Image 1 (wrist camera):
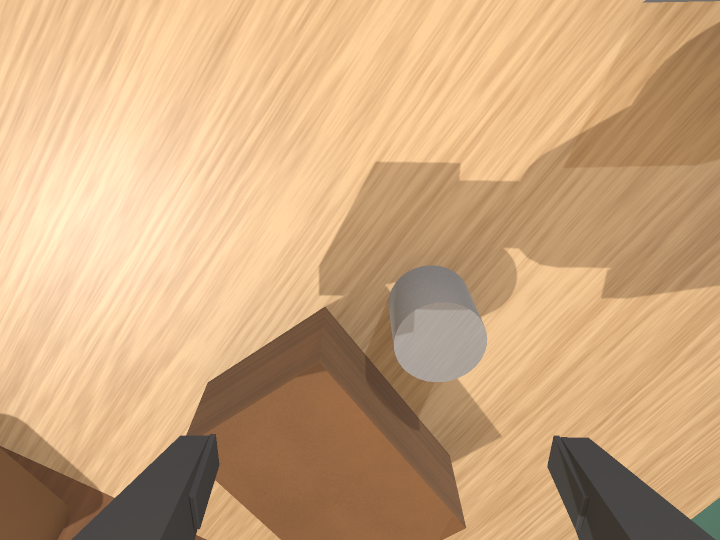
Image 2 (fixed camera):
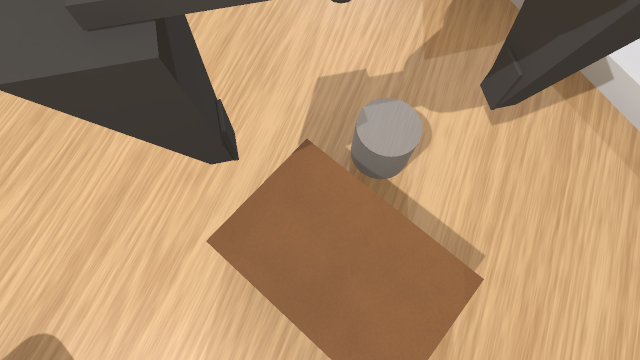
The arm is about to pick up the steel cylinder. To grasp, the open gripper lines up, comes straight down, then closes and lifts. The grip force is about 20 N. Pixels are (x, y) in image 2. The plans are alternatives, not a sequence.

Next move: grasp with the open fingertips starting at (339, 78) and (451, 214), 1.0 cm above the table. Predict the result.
It's held firmly, and lifts cleanly.

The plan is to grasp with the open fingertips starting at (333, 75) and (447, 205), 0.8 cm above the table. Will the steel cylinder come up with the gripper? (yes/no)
yes

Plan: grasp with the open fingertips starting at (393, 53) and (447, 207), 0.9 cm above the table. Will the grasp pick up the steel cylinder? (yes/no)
no

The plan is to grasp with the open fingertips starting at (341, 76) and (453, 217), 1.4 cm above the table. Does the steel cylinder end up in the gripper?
Yes

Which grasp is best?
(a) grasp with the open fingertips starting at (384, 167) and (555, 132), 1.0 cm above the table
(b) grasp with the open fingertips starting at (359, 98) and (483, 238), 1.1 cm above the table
(b)
